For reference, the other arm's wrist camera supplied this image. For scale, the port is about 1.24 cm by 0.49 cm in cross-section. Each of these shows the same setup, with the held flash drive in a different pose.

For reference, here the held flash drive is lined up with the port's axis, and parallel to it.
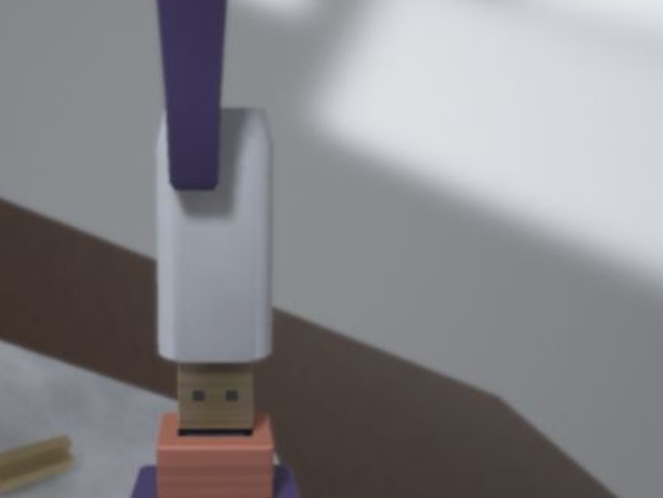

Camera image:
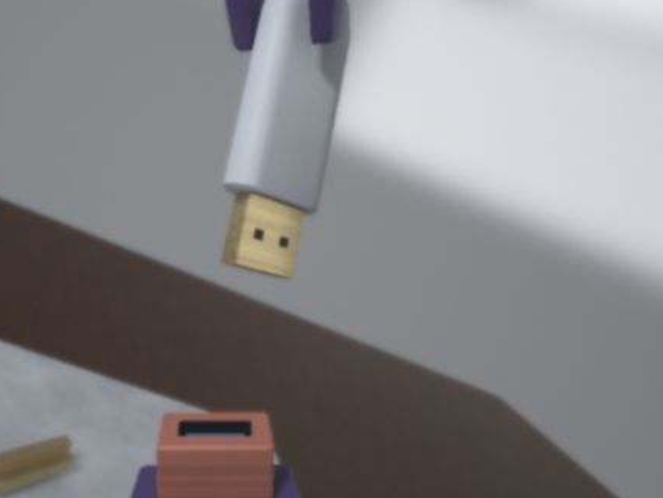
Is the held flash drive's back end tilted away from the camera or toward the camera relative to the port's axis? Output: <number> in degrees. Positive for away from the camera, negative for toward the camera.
17

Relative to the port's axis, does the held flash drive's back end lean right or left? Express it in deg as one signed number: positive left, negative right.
-12

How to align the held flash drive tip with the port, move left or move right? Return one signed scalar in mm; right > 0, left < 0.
-6.8

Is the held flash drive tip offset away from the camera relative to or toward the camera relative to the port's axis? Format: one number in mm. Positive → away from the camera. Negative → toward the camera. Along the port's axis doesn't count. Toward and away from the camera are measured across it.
3.1
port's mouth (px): [215, 428]
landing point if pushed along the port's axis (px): [255, 419]

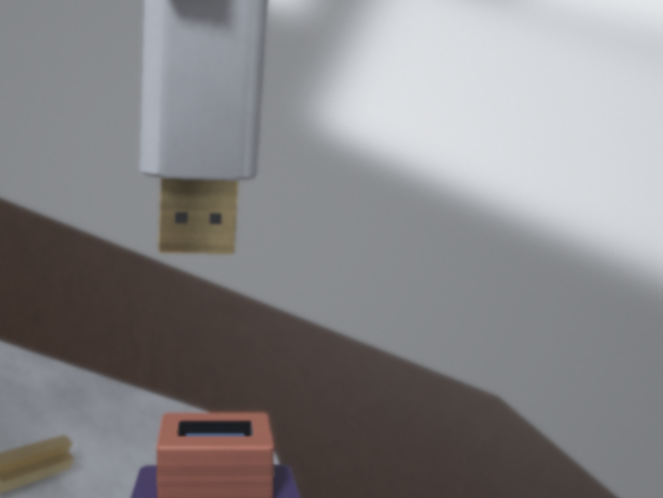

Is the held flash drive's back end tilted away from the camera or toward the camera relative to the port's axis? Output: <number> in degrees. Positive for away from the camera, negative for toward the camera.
-3

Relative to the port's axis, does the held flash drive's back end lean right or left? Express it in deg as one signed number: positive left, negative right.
-3

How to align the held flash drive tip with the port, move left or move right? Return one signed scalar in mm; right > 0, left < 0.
3.1

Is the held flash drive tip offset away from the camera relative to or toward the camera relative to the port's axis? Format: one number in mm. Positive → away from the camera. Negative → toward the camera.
-0.1
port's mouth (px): [215, 428]
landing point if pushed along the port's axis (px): [196, 428]

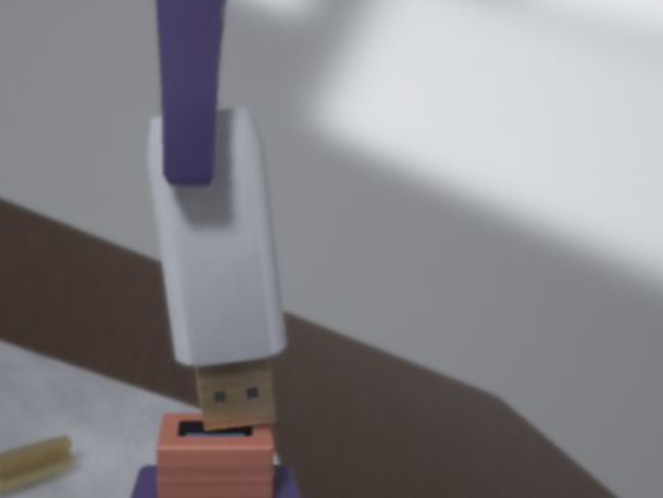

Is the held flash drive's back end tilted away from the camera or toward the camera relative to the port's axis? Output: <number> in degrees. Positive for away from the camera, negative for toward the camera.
-1

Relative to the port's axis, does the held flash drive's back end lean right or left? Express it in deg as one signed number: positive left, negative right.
7

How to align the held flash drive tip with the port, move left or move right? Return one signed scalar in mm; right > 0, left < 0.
-4.1

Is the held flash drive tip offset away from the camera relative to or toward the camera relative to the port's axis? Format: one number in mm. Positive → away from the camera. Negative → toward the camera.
1.0
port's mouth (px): [215, 428]
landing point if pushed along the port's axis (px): [239, 425]

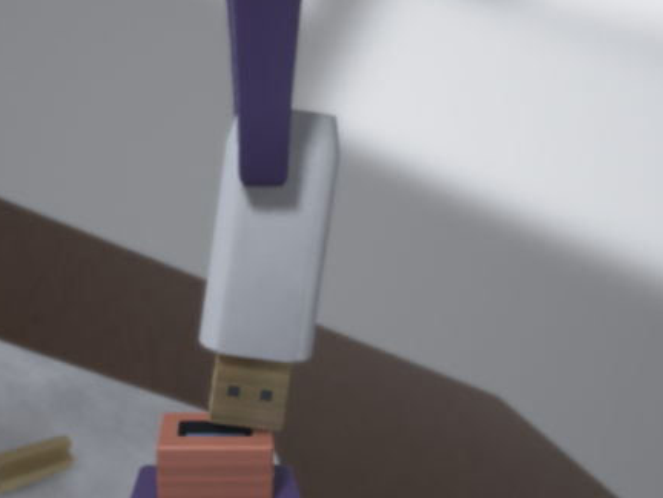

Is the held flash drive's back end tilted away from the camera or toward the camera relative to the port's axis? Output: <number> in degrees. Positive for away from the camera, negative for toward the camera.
4

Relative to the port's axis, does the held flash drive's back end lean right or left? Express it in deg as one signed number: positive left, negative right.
-8

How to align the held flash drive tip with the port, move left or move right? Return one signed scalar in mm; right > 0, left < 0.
-4.8

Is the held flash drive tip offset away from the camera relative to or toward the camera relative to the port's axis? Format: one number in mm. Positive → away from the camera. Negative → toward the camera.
-0.3
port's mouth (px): [215, 428]
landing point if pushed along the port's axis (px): [244, 429]

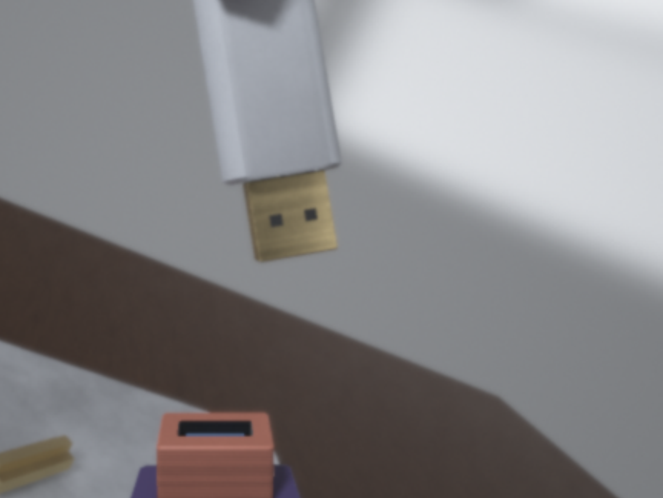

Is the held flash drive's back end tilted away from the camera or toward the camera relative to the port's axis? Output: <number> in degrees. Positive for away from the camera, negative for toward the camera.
7

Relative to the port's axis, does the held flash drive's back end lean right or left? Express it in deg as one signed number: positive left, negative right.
10

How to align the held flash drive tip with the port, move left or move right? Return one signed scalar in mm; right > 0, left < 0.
-12.5

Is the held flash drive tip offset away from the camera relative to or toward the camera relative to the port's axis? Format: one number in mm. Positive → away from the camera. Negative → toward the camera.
-4.6
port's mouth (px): [215, 428]
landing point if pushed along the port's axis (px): [292, 446]

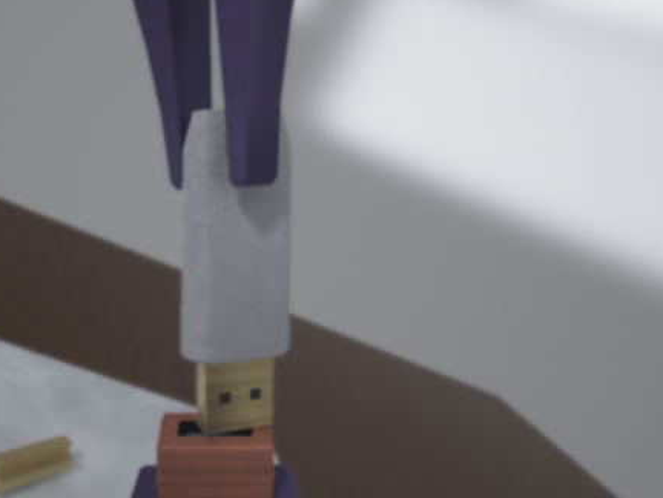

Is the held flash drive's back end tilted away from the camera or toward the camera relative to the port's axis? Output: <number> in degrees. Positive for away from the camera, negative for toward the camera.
5

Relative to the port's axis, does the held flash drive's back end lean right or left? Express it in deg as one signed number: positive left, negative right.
-1

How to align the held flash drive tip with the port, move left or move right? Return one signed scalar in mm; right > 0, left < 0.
-3.2

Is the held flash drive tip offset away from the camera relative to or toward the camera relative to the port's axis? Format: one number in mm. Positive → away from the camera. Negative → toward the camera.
0.1
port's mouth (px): [215, 428]
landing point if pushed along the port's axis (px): [234, 428]

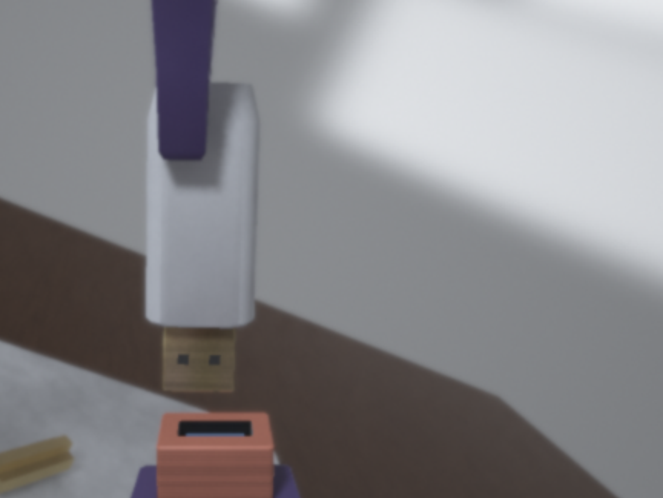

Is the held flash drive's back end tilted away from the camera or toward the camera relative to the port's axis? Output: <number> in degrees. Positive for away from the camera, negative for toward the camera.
-1

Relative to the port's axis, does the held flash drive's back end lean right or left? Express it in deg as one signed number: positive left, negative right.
-1

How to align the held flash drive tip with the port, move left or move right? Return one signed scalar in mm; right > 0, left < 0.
2.8

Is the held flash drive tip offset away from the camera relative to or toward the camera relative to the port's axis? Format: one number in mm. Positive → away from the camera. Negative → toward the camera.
4.6
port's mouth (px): [215, 428]
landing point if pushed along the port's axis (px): [198, 414]
